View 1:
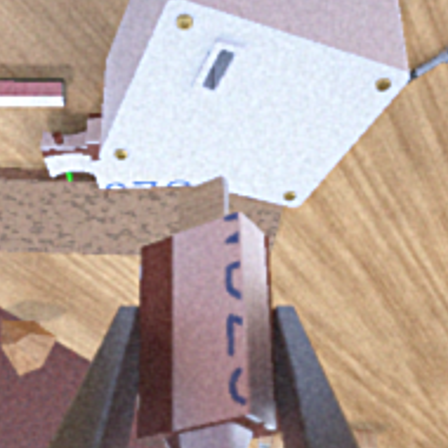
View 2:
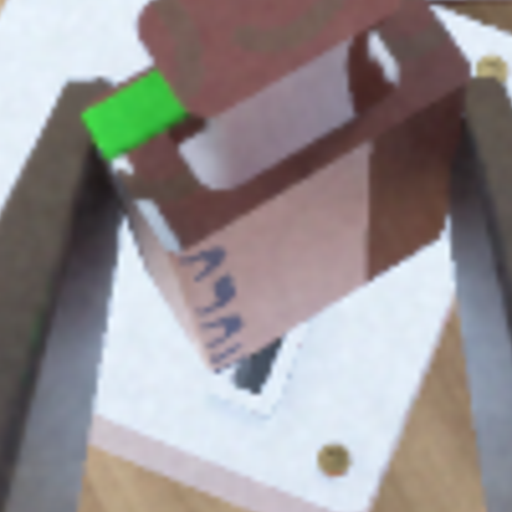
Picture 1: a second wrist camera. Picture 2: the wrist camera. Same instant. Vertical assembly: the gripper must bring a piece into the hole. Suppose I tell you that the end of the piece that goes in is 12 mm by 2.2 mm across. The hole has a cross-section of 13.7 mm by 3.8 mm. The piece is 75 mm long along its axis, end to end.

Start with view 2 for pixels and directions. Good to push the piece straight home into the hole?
Not yet. Roll the piece 36 degrees counterclockwise, as seen from its back end. Shift the piece 4 mm left and 2 mm toward the top of the picture. Then slide it straight in.
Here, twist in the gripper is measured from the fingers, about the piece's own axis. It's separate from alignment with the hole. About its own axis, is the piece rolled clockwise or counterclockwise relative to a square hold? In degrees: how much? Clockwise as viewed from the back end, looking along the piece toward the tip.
Counterclockwise, 32 degrees
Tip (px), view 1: [202, 185]
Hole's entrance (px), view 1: [217, 71]
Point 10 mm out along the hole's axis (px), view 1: [218, 102]
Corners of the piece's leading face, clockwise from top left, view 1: [178, 191], [221, 174], [226, 179], [183, 196]
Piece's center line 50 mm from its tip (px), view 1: [207, 394]
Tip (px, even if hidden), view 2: [297, 285]
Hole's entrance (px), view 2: [267, 336]
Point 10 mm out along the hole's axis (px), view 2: [265, 318]
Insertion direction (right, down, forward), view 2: [0.01, 0.30, 0.95]
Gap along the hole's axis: 36 mm
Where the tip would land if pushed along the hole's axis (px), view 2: [299, 357]
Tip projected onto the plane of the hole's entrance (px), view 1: [202, 64]
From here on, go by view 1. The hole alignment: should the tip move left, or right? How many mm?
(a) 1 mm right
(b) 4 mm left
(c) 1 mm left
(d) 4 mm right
d
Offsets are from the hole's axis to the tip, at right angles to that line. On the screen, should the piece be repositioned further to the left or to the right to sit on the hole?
It should be repositioned further to the right.
